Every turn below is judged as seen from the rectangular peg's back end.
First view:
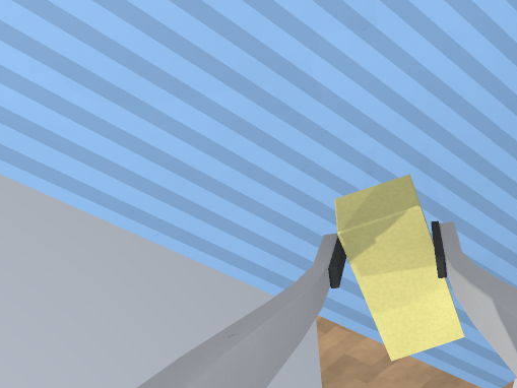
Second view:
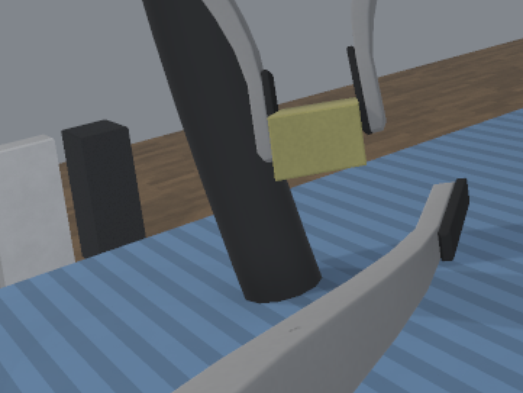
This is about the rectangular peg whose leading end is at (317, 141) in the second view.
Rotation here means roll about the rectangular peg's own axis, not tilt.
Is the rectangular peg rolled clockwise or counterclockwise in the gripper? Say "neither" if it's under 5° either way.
Counterclockwise
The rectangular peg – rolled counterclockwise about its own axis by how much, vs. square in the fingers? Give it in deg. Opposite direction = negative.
7
